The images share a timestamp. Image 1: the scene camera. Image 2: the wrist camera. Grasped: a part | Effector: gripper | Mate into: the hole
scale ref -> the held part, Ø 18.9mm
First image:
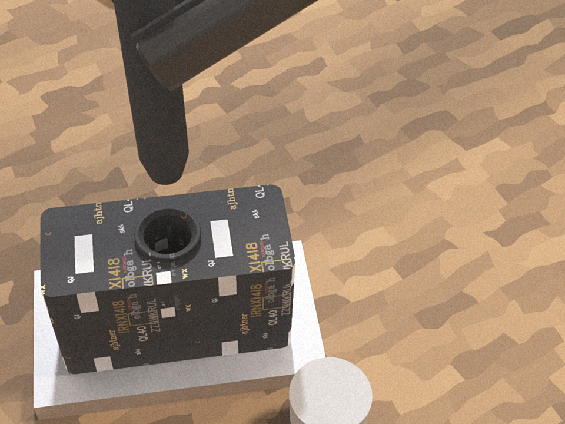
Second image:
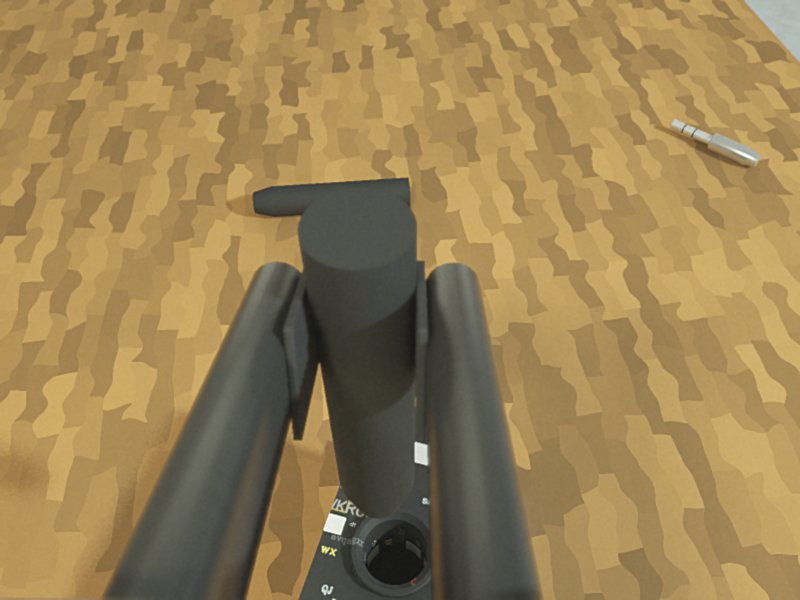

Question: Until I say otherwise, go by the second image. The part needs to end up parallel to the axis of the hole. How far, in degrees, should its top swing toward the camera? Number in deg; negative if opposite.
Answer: 1

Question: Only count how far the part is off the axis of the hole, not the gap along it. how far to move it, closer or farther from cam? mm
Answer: farther, 1.0 mm

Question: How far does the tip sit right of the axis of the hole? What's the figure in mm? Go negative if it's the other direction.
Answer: -3.7

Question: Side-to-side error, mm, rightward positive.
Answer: -3.7 mm
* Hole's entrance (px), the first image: [167, 231]
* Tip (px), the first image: [166, 172]
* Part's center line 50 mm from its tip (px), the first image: [153, 77]
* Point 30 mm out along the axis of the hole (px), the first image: [162, 185]
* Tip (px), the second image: [378, 494]
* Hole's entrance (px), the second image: [395, 549]
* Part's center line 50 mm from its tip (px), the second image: [370, 388]
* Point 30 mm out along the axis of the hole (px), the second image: [393, 508]
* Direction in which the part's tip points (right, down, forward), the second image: [0.01, 0.66, 0.75]
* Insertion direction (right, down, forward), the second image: [0.01, 0.65, 0.76]
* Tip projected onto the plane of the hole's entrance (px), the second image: [383, 553]
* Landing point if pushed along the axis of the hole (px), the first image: [173, 237]

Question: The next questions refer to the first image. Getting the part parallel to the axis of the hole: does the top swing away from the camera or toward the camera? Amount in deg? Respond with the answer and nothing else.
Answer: 0 deg
